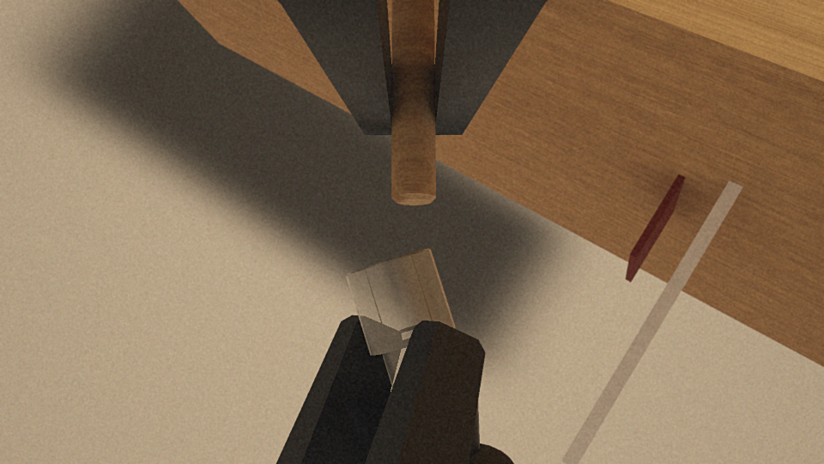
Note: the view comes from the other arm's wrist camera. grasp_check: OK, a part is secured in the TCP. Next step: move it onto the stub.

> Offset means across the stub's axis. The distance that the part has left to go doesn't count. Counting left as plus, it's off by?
5.0 mm
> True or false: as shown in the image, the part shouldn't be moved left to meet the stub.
True
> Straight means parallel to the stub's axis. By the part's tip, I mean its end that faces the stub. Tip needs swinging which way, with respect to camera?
Away from the camera.
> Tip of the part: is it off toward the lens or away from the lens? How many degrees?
Toward the lens, 4°
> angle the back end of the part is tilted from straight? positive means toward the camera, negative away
-4°
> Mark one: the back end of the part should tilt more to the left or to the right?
left
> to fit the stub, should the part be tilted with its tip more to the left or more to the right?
right
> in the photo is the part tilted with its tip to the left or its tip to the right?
left
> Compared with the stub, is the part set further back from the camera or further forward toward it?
Further forward
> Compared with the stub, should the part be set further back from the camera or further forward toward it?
Further back
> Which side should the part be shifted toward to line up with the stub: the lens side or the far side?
the far side
